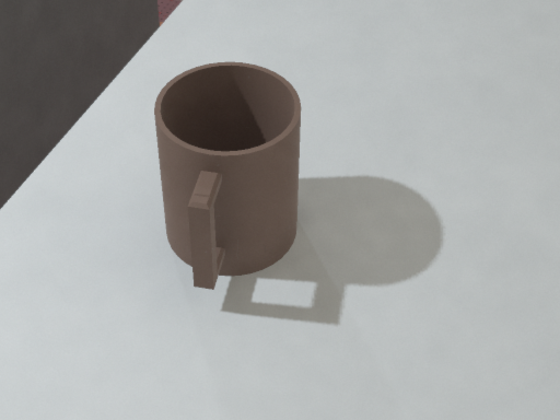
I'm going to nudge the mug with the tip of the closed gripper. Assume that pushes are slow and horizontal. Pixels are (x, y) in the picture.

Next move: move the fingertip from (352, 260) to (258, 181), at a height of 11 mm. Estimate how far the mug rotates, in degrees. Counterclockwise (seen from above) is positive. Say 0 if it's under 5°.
37
